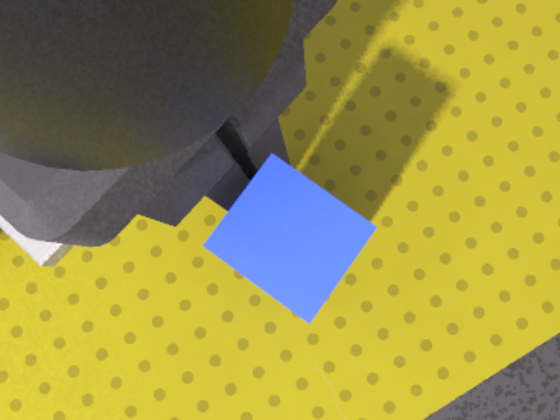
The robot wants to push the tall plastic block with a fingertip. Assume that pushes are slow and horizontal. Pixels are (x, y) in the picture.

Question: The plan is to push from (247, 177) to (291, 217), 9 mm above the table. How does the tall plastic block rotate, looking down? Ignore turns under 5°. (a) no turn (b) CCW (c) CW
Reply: c
